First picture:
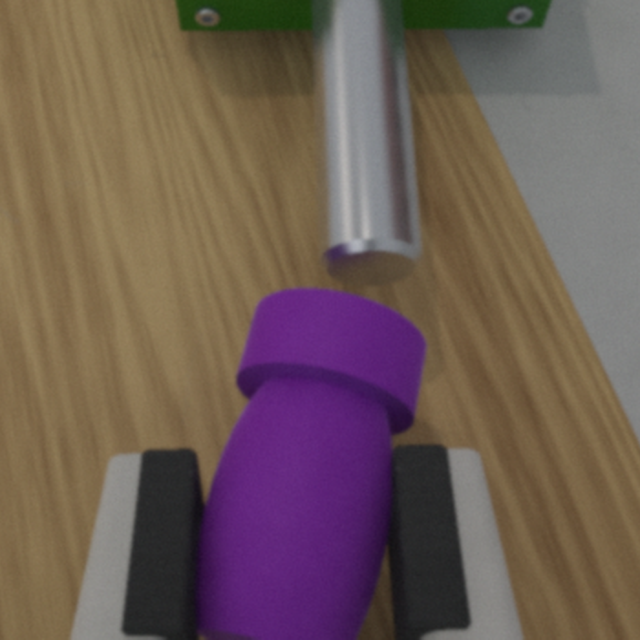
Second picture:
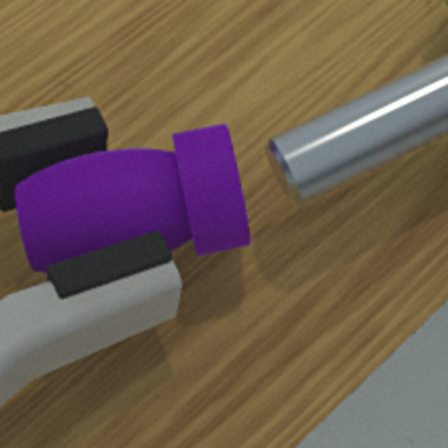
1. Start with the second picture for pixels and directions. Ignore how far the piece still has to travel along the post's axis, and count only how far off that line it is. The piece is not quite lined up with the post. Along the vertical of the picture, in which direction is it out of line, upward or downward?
Upward
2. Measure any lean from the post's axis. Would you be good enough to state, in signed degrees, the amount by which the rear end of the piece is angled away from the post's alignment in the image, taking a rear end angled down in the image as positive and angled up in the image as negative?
-14°
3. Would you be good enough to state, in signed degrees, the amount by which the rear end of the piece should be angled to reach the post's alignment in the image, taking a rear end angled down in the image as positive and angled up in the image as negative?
+14°
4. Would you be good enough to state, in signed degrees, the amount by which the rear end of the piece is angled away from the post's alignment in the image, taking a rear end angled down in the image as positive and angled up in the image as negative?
-14°
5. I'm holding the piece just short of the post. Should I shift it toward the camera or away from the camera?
I should shift it toward the camera.
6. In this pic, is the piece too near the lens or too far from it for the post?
Too far
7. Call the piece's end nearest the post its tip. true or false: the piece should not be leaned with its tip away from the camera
false
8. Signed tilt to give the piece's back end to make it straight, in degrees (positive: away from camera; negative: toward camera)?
-4°
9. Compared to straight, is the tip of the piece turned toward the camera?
Yes
